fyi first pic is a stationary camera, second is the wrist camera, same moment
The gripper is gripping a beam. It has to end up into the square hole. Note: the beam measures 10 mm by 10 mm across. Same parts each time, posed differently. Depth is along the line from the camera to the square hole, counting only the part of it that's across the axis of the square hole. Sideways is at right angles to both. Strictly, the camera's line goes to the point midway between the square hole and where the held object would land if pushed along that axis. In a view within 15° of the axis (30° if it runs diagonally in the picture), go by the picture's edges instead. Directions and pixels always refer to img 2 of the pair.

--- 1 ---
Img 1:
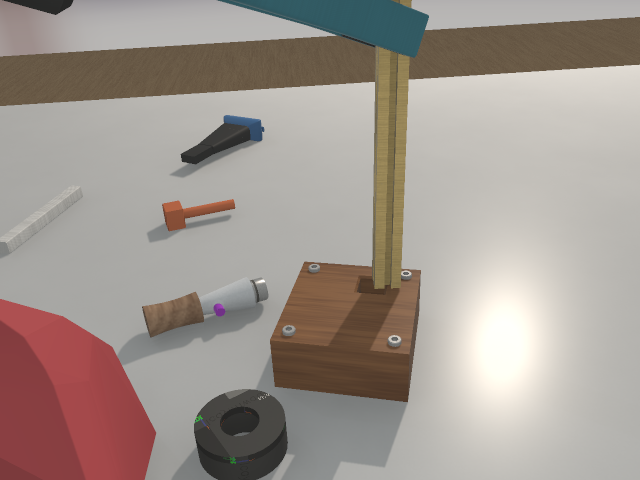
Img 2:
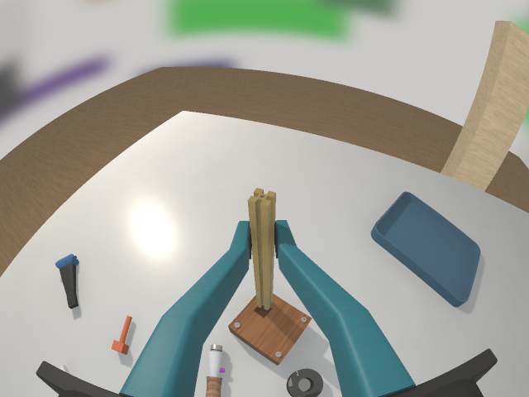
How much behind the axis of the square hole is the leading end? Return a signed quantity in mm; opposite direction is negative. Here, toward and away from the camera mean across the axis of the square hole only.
+5.5
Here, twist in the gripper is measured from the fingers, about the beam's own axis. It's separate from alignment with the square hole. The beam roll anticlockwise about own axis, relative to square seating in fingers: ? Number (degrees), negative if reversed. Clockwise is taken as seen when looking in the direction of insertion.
-24
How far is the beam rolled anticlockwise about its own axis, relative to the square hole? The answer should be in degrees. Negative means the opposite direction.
+14
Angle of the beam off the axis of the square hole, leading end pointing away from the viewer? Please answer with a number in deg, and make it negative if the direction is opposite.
-3
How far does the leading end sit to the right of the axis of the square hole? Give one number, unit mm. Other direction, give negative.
+1.1
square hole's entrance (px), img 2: [262, 309]

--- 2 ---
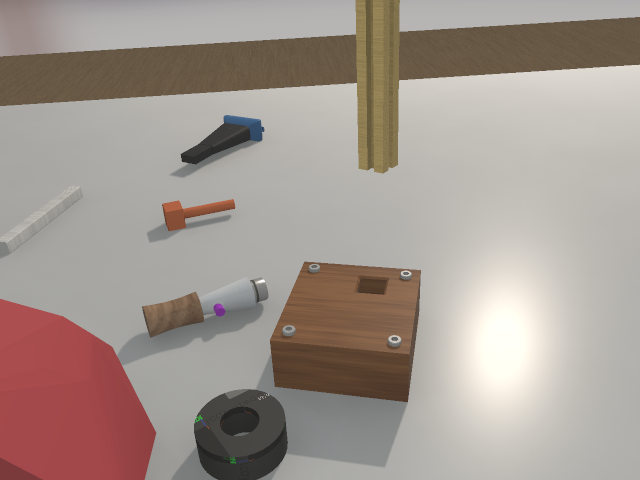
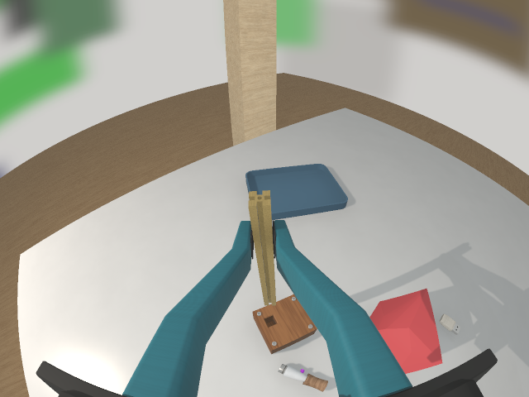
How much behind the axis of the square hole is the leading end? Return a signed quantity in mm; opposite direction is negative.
+2.3
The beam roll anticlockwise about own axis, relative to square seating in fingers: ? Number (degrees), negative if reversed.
-1
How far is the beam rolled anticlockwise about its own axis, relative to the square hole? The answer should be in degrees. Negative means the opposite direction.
-24
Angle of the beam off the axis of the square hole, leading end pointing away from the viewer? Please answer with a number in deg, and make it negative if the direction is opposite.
+2
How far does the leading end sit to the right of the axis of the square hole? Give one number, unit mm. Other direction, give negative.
-1.1
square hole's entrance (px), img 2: [270, 320]

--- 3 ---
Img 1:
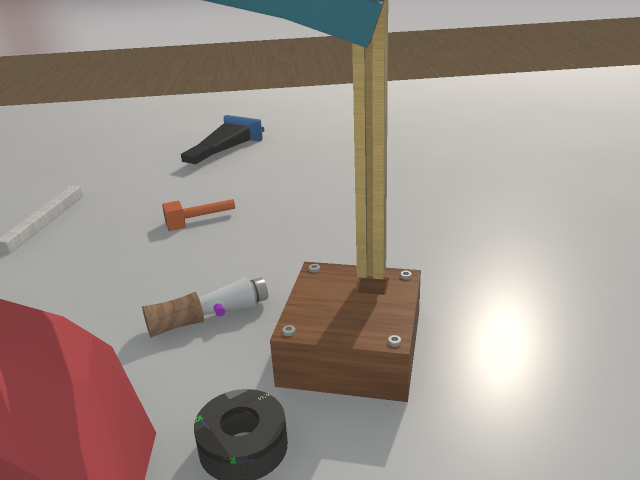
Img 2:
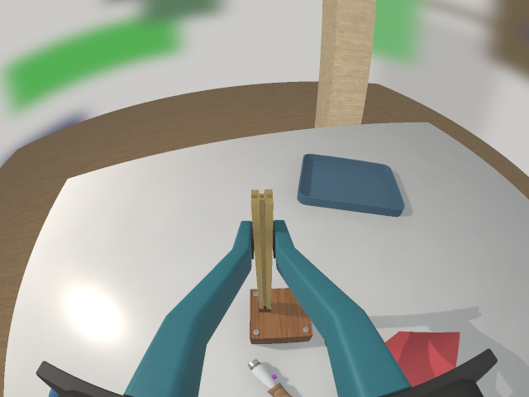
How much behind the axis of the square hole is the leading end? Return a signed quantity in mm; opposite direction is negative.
0.0
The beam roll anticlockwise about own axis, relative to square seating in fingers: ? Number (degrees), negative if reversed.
0
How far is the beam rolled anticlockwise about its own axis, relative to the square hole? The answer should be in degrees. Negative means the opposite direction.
0
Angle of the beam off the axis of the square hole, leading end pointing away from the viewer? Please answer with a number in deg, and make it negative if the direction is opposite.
0
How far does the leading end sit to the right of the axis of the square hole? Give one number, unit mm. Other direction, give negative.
0.0
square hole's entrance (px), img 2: [265, 306]

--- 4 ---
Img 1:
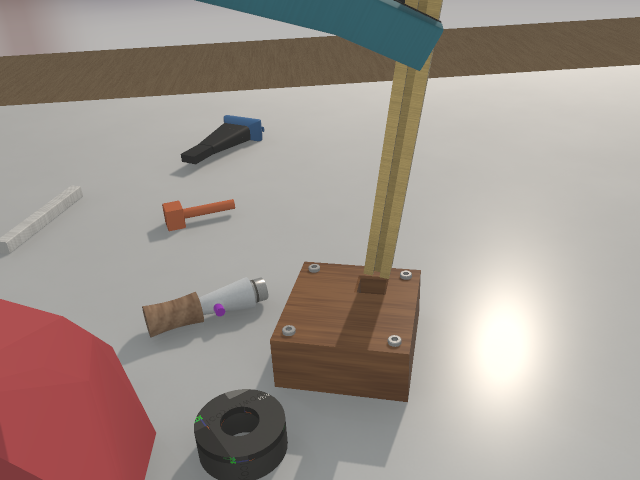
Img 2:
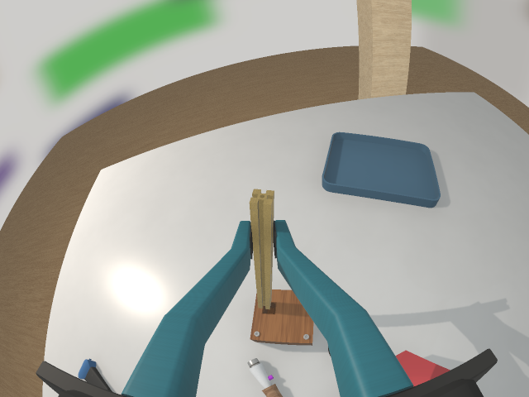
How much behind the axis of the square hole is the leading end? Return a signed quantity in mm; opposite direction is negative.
+3.6
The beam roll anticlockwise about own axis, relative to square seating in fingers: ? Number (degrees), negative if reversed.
-11
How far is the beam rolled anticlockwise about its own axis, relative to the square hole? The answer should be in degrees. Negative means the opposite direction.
-2
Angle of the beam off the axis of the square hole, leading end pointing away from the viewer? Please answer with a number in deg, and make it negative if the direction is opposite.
-2
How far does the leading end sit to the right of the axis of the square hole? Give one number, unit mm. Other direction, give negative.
-1.1
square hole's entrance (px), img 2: [269, 308]

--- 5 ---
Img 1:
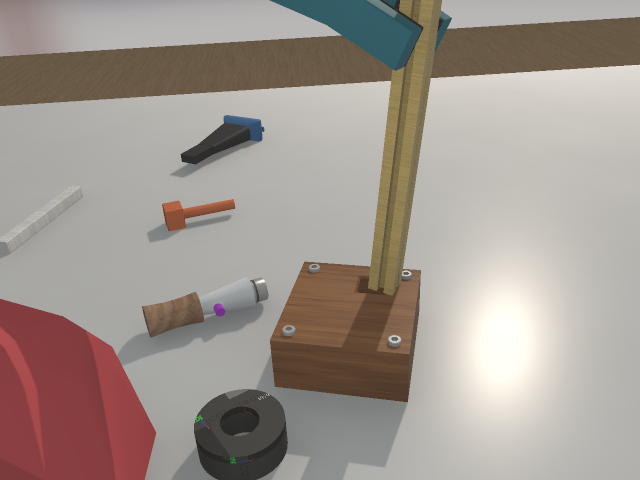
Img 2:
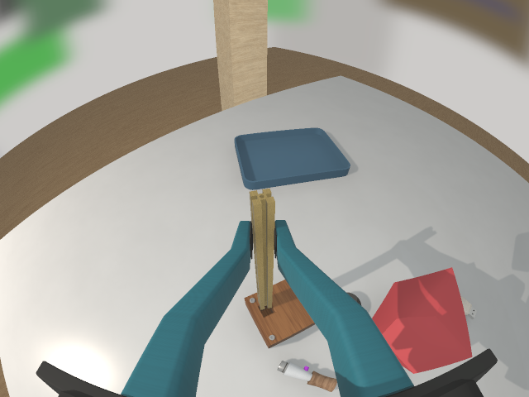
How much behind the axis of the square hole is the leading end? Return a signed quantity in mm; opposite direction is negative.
+4.7
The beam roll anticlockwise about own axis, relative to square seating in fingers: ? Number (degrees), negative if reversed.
+12
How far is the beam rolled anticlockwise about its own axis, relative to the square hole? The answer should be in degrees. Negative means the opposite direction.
-13
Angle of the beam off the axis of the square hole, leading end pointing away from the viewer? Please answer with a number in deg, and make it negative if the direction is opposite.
-6
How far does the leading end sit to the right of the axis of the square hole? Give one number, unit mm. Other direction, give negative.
-2.0
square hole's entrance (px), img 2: [266, 309]
